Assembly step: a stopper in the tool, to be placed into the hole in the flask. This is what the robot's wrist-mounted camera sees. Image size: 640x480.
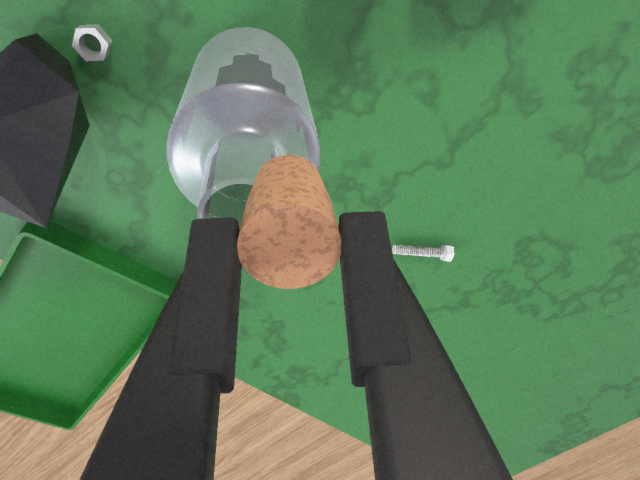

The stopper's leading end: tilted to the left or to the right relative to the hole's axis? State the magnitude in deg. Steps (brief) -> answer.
Leading end at (288, 185)
20 mm back along its center line: (289, 228)
If it were straight, that would be at (293, 229)
The difference has a component of 4.6 px to the left
At about 4.49 px/mm, that's 4.6 / 4.49 = 1.0 mm
Its rear end leans asin(1.0 / 20) = 3° that way, so its leading end points to the right
=> right, 3 deg
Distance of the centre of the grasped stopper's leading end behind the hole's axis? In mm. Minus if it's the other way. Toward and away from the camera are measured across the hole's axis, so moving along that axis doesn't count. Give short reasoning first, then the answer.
Leading end at (288, 185), hole at (242, 217)
Gap along the axis ≈ 1.9 mm
Pushed straight in, it lands at (288, 181)
Its miss has a component of 35.3 px toward the viewer
Scale that way ≈ 3.2 px/mm
Offset = 35.3 / 3.2 = 11.0 mm
=> -11.0
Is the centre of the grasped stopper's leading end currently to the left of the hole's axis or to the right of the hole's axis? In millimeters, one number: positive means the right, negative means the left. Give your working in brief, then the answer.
Leading end at (288, 185), hole at (242, 217)
Gap along the axis ≈ 1.9 mm
Pushed straight in, it lands at (288, 181)
Its miss has a component of 46.6 px to the right
Scale that way ≈ 3.76 px/mm
Offset = 46.6 / 3.76 = 12.4 mm
=> 12.4
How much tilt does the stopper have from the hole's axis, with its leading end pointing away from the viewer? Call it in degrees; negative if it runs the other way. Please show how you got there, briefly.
Leading end at (288, 185)
20 mm back along its center line: (289, 228)
If it were straight, that would be at (293, 229)
The difference has a component of 1.7 px toward the viewer
At about 3.67 px/mm, that's 1.7 / 3.67 = 0.5 mm
Its rear end leans asin(0.5 / 20) = 1° that way, so its leading end points away from the viewer
=> 1
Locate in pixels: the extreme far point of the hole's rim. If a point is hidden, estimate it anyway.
(244, 248)
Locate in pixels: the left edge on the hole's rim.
(203, 218)
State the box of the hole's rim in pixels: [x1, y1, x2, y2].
[203, 184, 281, 248]
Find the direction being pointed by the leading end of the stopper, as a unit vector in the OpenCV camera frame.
[-0.05, -0.58, 0.81]
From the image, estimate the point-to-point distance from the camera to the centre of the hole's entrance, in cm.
12.6 cm
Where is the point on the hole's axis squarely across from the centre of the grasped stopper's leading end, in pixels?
(242, 221)
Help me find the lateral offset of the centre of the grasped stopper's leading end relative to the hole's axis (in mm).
16.6 mm
